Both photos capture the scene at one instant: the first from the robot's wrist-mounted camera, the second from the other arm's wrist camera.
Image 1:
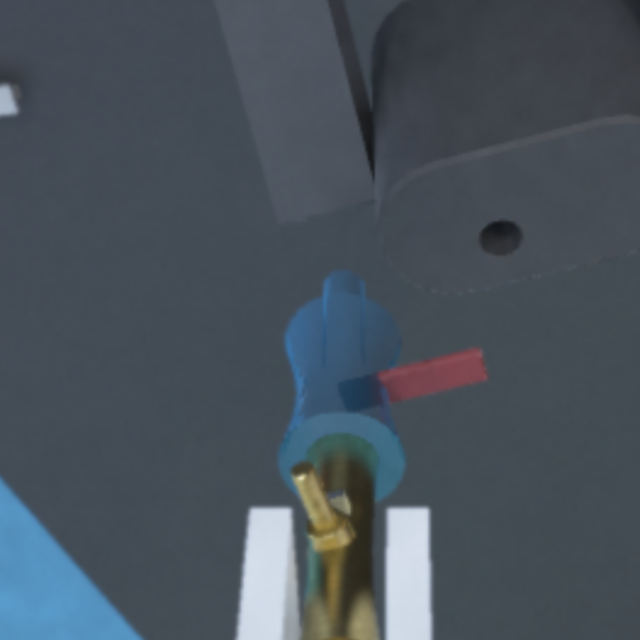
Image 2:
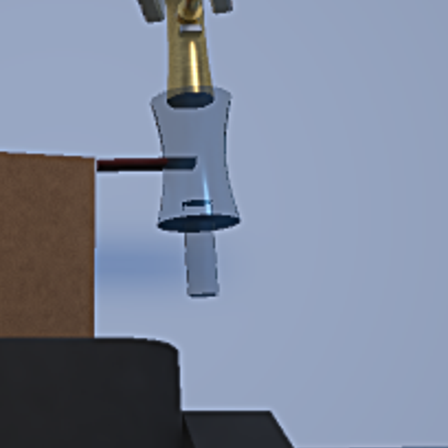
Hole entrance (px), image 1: x=500, y=239
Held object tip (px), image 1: x=344, y=286
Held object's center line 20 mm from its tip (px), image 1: x=342, y=405
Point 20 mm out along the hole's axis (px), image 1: x=515, y=371
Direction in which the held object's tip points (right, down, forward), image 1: [-0.02, -0.75, 0.66]
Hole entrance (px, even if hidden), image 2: x=83, y=353
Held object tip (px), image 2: x=203, y=295
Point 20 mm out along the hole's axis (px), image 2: x=82, y=219
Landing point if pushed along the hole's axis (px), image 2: x=206, y=346
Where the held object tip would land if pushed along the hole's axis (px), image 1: x=343, y=241

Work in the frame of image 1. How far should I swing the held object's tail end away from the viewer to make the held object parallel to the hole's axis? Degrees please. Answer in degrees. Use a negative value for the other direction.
8

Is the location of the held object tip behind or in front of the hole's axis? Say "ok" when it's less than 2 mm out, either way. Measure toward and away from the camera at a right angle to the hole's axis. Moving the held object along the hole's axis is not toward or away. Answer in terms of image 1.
ok

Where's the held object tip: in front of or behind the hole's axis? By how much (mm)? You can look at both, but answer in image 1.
1.2 mm in front
